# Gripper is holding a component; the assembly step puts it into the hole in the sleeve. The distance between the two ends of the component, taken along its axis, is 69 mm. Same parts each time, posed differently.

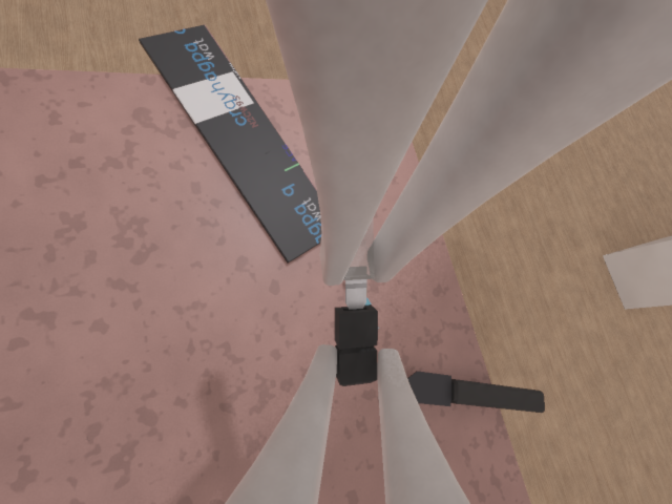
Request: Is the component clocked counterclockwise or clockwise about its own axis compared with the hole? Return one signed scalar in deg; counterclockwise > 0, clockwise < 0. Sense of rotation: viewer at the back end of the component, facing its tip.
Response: 0
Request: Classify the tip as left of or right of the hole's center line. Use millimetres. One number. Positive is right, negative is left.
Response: 0.0
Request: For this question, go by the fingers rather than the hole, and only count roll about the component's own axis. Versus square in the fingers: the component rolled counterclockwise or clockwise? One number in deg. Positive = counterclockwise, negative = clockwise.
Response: 0

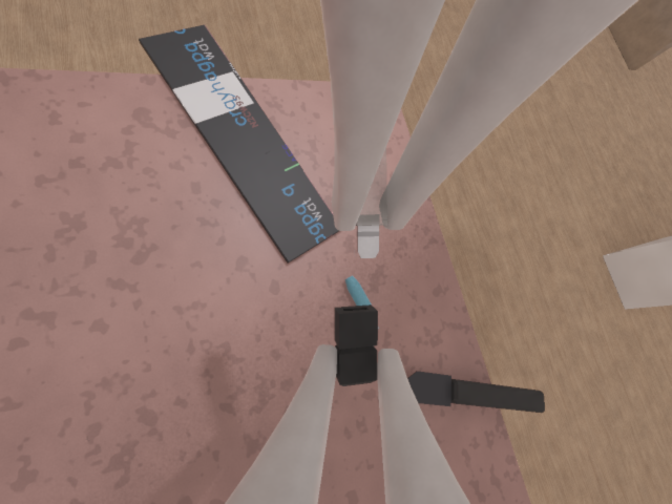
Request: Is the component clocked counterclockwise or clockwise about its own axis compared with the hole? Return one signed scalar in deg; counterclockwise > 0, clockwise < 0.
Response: -1
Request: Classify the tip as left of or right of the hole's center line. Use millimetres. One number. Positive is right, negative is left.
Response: 3.7
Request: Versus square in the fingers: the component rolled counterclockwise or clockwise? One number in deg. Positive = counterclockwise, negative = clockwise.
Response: 0
